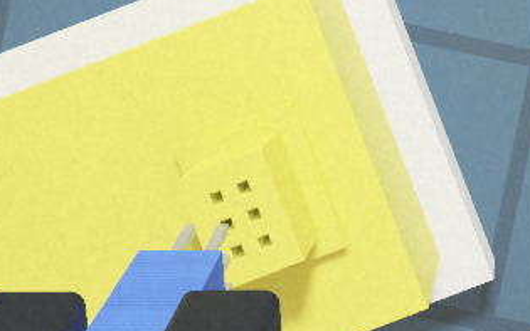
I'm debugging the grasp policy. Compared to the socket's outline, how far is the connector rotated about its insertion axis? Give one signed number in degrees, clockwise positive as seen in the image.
20°

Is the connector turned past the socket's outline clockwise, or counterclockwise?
clockwise

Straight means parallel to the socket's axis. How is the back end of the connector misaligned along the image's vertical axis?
Tilted down

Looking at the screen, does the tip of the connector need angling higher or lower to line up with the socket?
Lower

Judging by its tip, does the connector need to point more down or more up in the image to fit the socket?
down
